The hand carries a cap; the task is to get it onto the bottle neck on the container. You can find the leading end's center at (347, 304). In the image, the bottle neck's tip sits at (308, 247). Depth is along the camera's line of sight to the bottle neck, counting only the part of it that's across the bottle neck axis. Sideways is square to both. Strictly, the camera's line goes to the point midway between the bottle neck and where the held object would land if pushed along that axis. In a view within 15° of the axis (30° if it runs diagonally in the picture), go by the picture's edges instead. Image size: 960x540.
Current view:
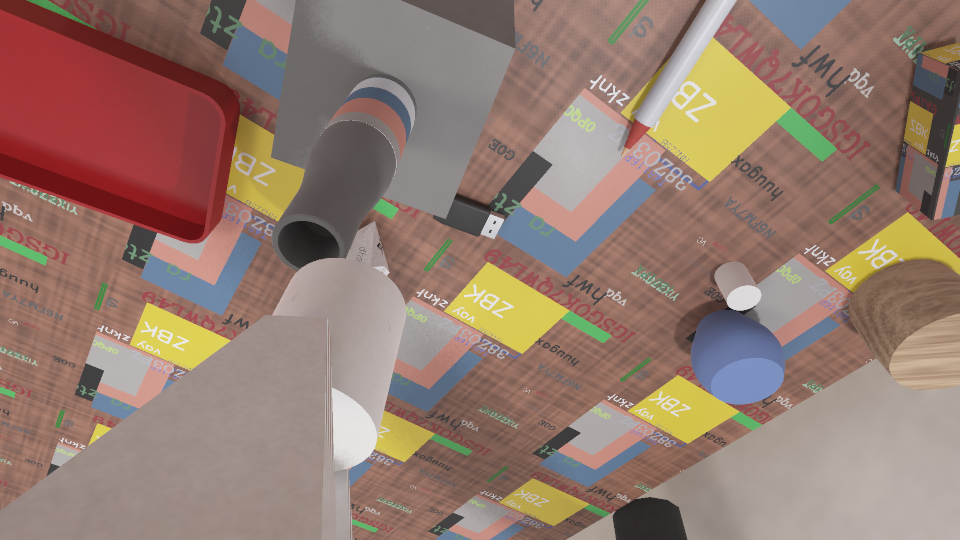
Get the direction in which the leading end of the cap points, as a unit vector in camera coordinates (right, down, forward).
[0.05, -0.59, 0.80]
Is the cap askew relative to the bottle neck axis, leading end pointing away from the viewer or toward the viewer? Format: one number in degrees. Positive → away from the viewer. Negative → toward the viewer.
0
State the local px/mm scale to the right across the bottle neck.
5.4
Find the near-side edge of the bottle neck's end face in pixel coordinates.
(320, 219)
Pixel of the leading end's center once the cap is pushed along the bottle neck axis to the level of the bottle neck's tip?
(367, 253)
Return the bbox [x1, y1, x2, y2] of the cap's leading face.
[288, 256, 406, 347]
